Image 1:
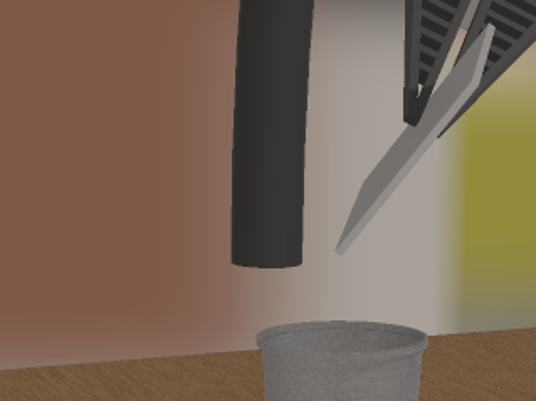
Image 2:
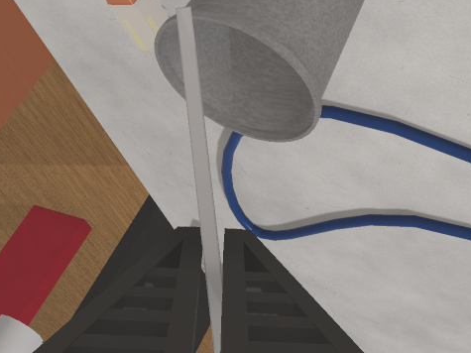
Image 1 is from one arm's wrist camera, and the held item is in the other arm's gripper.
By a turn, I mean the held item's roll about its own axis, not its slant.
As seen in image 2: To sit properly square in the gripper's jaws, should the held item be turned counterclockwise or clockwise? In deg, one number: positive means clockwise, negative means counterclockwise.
10
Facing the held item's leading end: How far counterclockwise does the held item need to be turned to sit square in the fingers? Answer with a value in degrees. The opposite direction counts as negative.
10
